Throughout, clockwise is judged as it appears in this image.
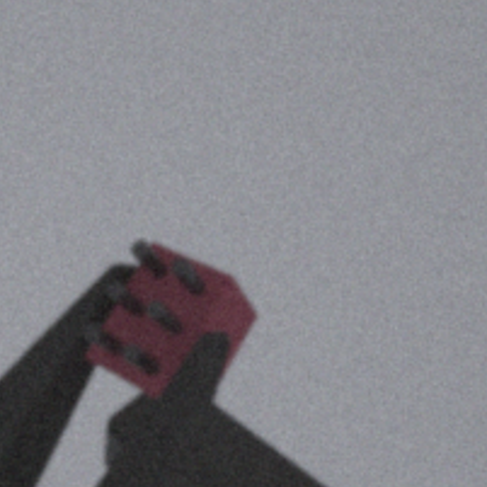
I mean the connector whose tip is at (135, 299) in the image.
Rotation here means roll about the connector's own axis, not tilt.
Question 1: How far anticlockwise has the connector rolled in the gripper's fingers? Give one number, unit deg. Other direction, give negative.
+11
